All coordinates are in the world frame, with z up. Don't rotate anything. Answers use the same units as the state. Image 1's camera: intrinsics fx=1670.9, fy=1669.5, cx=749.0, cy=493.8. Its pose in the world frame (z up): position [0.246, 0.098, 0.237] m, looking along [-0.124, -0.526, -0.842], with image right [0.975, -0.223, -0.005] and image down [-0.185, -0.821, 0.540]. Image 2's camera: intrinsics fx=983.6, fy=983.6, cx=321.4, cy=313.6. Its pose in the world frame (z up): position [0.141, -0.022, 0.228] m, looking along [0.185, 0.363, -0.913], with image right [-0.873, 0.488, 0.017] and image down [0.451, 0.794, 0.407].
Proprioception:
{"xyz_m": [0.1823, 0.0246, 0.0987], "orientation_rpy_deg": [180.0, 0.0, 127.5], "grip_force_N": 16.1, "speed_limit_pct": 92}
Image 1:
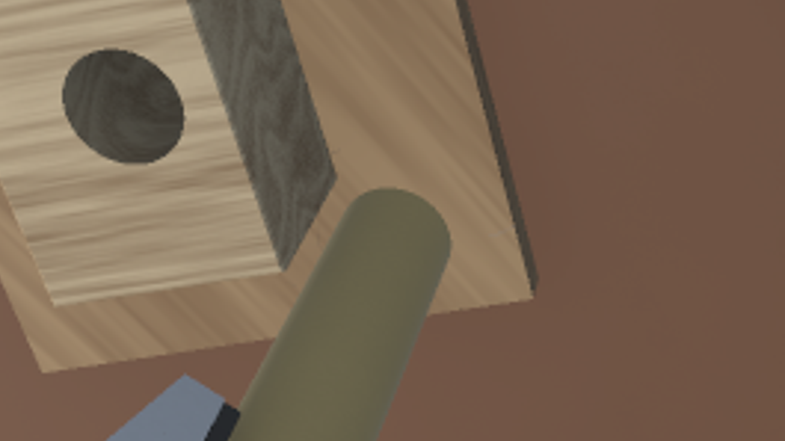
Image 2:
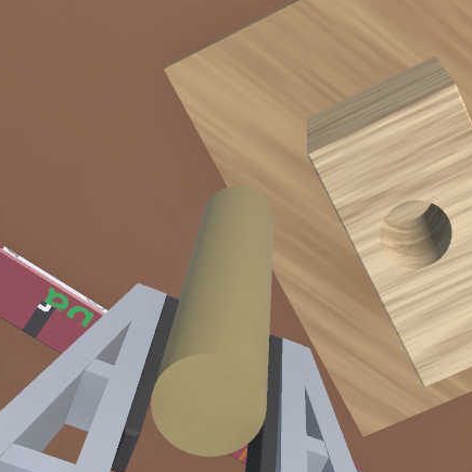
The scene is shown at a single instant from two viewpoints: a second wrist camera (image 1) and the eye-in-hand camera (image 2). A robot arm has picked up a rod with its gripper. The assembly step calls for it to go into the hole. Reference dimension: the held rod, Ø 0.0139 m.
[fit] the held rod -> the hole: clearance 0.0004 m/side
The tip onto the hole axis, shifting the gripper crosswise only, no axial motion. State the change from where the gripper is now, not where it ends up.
[-0.0285, 0.0218, 0.0000]
